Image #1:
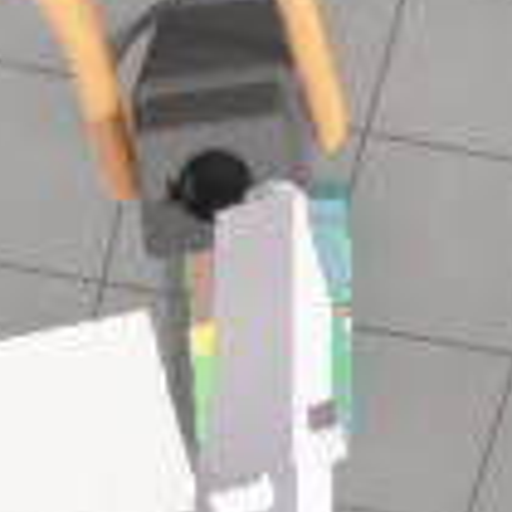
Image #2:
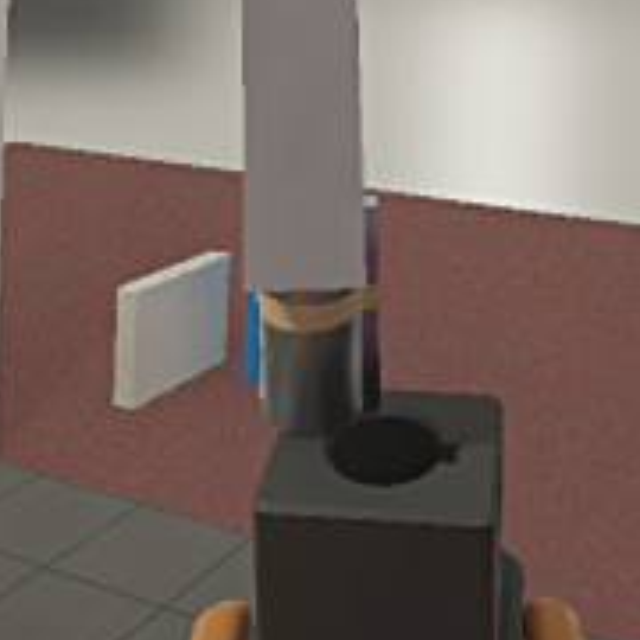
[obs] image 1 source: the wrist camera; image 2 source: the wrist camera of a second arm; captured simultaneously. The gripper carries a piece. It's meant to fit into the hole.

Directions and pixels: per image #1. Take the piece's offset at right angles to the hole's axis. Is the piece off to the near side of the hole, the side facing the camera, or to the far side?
far

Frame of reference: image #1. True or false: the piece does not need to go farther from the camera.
True

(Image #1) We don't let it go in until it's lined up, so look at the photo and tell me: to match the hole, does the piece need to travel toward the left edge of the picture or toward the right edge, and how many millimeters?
Toward the left edge, 5.7 mm

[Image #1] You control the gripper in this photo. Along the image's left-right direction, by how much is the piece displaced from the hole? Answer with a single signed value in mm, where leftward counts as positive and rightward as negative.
-5.7 mm

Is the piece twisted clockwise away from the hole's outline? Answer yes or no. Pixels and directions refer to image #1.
No
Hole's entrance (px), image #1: (214, 187)
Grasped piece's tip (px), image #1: (274, 213)
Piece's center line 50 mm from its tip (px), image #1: (268, 489)
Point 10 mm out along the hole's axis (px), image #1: (209, 224)
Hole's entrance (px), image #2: (385, 444)
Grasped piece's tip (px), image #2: (313, 406)
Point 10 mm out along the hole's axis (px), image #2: (383, 297)
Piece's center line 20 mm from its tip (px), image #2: (306, 117)
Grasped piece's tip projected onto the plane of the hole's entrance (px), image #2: (313, 408)
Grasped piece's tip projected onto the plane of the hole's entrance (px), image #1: (274, 213)

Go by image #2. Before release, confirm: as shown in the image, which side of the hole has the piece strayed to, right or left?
Left
